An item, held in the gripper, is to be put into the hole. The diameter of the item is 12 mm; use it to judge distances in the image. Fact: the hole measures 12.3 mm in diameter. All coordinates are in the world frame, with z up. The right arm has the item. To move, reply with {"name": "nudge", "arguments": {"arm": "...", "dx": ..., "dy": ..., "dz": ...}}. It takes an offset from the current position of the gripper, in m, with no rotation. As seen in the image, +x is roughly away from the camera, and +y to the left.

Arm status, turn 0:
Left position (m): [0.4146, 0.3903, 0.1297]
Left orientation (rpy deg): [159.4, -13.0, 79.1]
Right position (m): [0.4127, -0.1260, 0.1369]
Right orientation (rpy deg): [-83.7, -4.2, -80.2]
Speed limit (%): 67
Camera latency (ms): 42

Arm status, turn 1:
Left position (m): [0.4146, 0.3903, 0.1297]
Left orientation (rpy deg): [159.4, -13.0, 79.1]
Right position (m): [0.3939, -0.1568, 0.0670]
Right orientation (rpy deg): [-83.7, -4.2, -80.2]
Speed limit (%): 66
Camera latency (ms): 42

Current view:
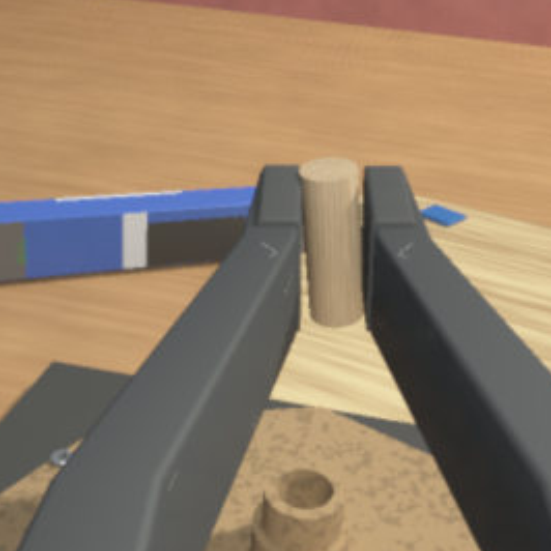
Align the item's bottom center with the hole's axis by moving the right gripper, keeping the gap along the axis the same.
{"name": "nudge", "arguments": {"arm": "right", "dx": -0.0176, "dy": 0.0013, "dz": 0.0000}}

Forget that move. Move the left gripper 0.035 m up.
{"name": "nudge", "arguments": {"arm": "left", "dx": 0.0000, "dy": 0.0000, "dz": 0.0350}}
